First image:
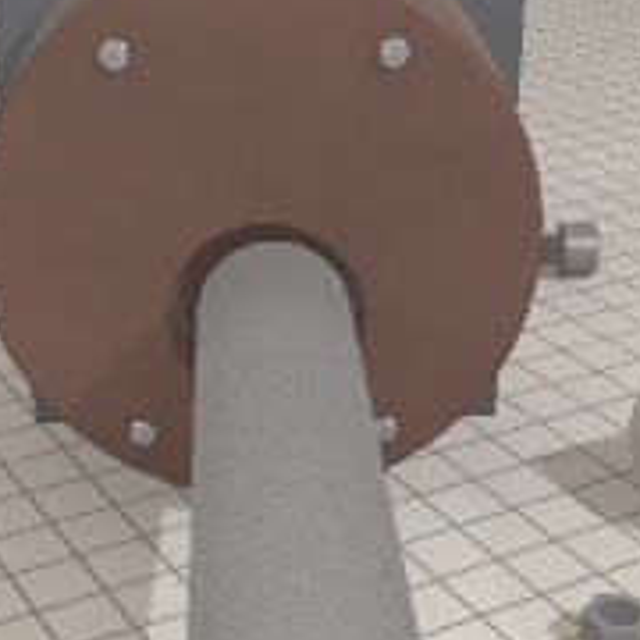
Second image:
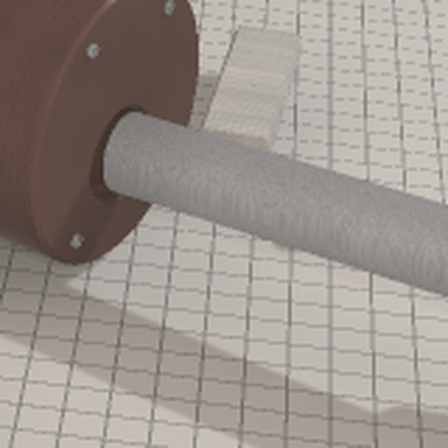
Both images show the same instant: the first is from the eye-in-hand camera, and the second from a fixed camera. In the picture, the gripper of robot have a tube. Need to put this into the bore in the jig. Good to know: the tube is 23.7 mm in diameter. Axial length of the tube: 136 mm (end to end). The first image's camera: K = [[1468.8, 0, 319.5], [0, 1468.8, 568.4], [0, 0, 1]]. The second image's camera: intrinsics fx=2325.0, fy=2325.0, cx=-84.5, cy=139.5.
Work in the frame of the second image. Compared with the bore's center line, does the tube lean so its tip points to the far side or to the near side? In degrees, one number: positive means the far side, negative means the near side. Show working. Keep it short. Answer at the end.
Tip at (124, 151)
50 mm back along its center line: (279, 199)
If it were straight, that would be at (276, 207)
The difference has a component of 0.4 px to the far side
At about 1.41 px/mm, that's 0.4 / 1.41 = 0.3 mm
Its back end leans asin(0.3 / 50) = 0° that way
Answer: 0
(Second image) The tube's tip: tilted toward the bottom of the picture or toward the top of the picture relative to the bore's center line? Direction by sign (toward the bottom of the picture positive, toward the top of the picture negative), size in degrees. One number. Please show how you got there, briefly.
Tip at (124, 151)
50 mm back along its center line: (279, 199)
If it were straight, that would be at (276, 207)
The difference has a component of 8.7 px toward the top of the picture
At about 3.6 px/mm, that's 8.7 / 3.6 = 2.4 mm
Its back end leans asin(2.4 / 50) = 3° that way, so its tip points toward the bottom of the picture
Answer: 3
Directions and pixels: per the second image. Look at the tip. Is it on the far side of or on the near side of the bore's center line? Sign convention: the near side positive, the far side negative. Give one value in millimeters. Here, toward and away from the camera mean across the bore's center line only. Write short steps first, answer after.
The second image: tip at (124, 151), bore at (119, 155)
The first image: tip at (273, 314), bore at (266, 319)
Let g be the gap along the axis, d the offset away from the second image's camera, and s the offset downward in the second image
s ≈ -1.6 mm
In the second image it looks 0.9 mm out along the axis: 0.89 g + 0.45 d = 0.9
In the first image it looks 1.2 mm across the axis (right is positive): 0.87 d - 0.49 s = 1.2
Solving: g = 0.8 mm, d = 0.5 mm
Answer: -0.5
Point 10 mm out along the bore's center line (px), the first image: (266, 346)
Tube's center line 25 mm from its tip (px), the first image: (279, 379)
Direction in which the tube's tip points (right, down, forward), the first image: [-0.06, -0.51, 0.86]
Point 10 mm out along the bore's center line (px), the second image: (149, 166)
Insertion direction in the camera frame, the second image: [-0.79, -0.31, 0.52]
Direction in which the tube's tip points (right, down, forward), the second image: [-0.81, -0.26, 0.52]
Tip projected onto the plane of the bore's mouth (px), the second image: (122, 150)
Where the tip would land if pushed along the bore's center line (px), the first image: (273, 313)
